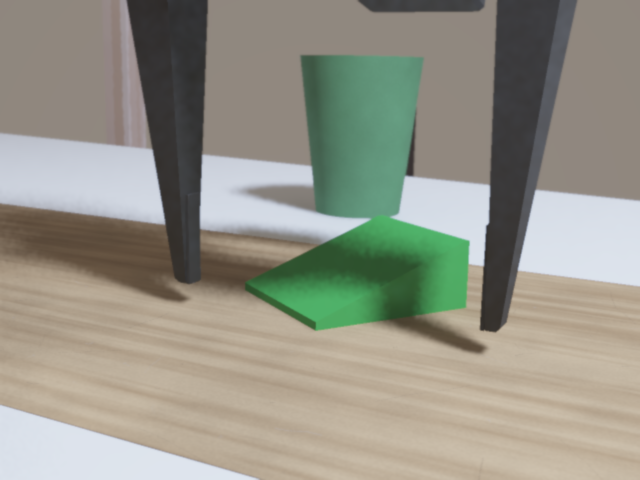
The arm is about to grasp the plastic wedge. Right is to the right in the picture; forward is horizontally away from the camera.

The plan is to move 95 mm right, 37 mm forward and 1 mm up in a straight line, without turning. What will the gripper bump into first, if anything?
The plastic wedge
